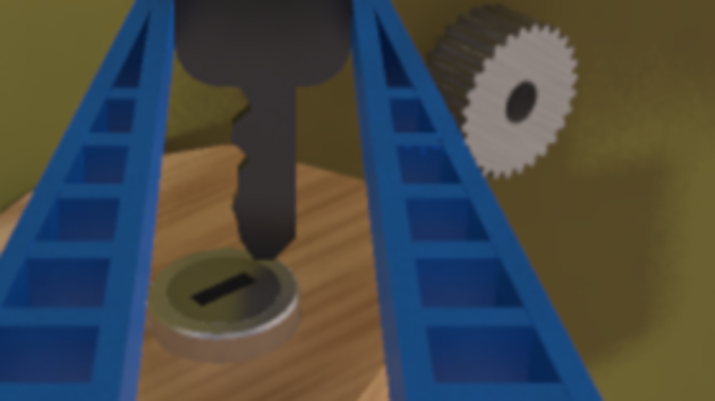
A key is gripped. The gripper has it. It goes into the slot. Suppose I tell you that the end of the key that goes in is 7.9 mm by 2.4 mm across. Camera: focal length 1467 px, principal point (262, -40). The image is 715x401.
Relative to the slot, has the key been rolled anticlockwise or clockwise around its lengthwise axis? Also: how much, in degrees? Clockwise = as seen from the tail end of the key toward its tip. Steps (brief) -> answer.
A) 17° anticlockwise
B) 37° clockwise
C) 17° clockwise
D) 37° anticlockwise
Across its tip, its midline runs from (254, 255) to (273, 255)
Matched to the slot, that would run from (255, 258) to (271, 252)
So it's rolled about 37° clockwise
So: B

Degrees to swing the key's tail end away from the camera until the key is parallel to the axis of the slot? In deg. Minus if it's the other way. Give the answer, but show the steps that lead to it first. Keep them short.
If it were straight, the key would be seen about 56° from end-on
It's seen about 60° from end-on
Its tail end leans 60 - 56 = 4° further from the camera, so its tip points nearer to the camera
So: -4

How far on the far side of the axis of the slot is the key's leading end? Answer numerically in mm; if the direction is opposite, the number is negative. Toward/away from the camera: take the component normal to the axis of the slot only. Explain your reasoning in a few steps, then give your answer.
Tip at (263, 255), slot at (223, 289)
Gap along the axis ≈ 1.5 mm
Pushed straight in, it lands at (264, 265)
Its miss has a component of 21.0 px further from the camera
Scale that way ≈ 4.7 px/mm
Offset = 21.0 / 4.7 = 4.5 mm
So: 4.5

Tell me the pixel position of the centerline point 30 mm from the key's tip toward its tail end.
(262, 29)

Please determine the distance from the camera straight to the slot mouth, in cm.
18.3 cm

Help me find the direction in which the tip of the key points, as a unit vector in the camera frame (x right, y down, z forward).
[0.00, 0.95, 0.32]

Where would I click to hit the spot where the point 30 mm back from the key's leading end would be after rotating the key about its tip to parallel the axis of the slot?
(254, 36)
